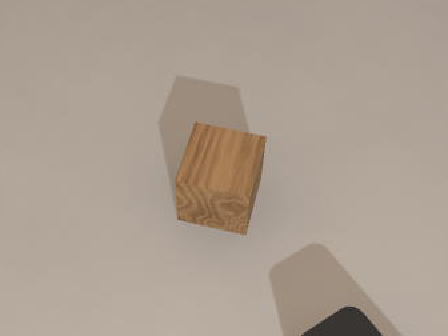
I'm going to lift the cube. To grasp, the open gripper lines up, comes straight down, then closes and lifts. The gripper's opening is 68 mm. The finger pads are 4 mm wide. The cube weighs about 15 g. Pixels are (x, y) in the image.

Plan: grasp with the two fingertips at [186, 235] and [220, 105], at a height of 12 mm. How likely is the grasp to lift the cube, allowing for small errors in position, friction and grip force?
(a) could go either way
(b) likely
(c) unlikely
b
